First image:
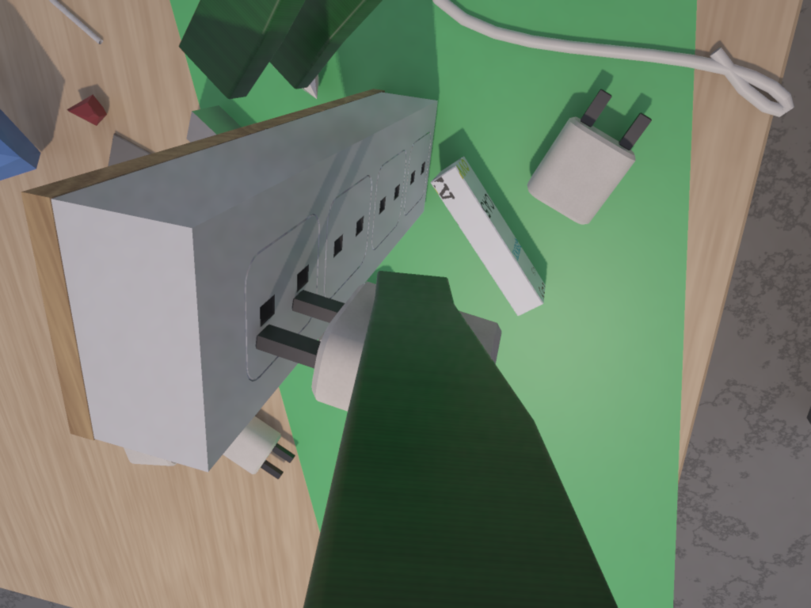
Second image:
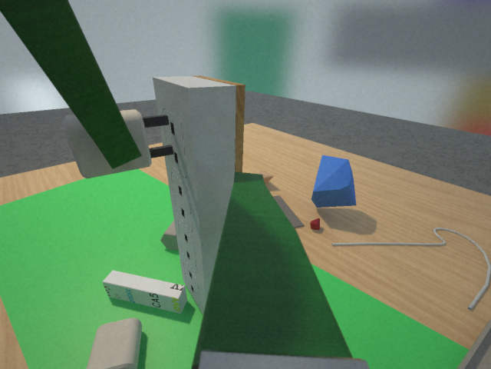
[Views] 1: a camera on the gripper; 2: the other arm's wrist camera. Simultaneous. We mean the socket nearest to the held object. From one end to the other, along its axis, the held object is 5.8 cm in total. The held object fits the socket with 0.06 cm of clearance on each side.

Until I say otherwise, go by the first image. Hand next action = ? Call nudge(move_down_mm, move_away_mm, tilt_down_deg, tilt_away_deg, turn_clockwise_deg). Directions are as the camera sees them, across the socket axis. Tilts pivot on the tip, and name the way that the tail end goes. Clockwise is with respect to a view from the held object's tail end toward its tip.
nudge(-6.5, 2.2, -5, -4, 0)

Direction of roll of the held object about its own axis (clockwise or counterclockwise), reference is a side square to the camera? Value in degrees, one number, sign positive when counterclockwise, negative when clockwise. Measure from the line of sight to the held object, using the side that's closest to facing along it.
33.5

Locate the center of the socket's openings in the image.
[286, 293]

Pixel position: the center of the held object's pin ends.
[279, 316]

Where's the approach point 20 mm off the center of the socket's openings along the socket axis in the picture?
[355, 308]

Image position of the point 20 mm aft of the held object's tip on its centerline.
[349, 339]

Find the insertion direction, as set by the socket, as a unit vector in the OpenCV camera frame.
[-0.96, -0.21, 0.18]

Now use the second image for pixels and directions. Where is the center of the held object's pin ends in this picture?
[170, 135]

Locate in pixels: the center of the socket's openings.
[174, 143]

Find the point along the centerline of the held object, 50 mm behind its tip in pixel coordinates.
[89, 146]

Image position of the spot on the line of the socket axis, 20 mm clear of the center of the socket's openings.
[145, 148]

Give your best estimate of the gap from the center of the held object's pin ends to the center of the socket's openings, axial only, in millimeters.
0.6 mm

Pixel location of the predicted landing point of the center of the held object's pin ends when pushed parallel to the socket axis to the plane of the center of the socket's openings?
[171, 134]

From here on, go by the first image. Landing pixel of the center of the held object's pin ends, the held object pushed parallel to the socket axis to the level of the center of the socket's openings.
[277, 316]
